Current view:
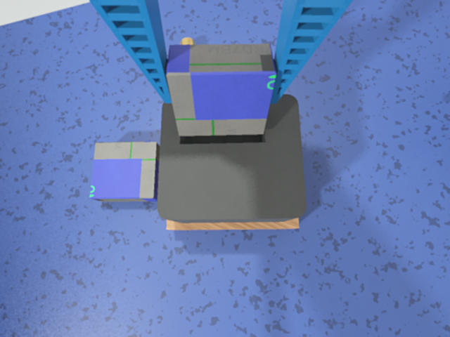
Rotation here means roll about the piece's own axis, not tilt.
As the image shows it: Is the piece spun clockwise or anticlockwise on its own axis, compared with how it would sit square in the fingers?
Anticlockwise
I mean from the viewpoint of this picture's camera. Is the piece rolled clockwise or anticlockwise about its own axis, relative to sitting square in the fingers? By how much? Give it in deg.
2° anticlockwise
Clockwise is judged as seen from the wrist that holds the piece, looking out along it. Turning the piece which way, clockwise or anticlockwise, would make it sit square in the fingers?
Clockwise
